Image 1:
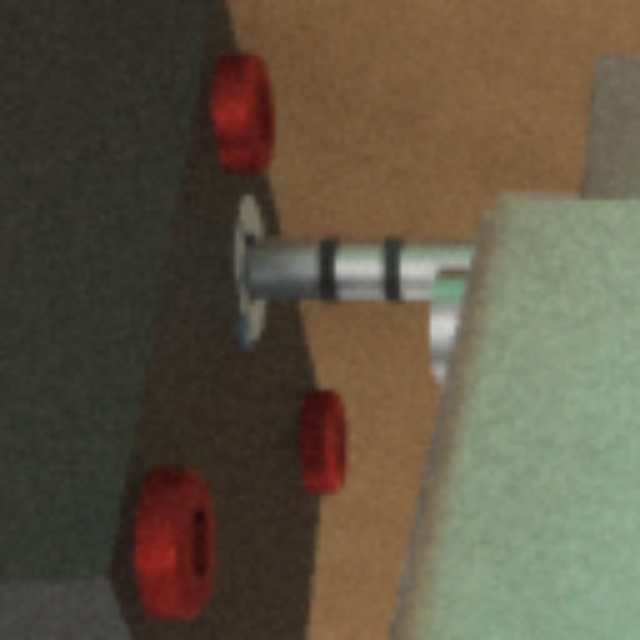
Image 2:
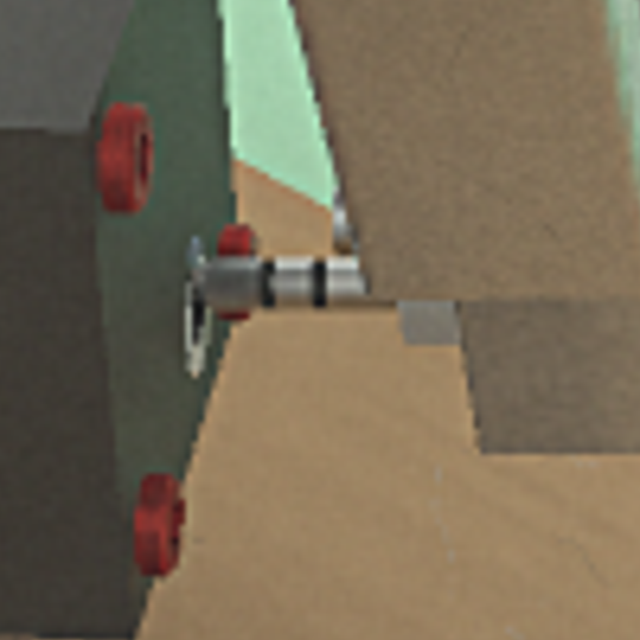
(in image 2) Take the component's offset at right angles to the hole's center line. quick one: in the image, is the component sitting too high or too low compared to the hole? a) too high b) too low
a

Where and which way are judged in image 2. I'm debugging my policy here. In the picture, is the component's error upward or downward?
Upward

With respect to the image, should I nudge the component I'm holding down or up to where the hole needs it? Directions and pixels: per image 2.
down
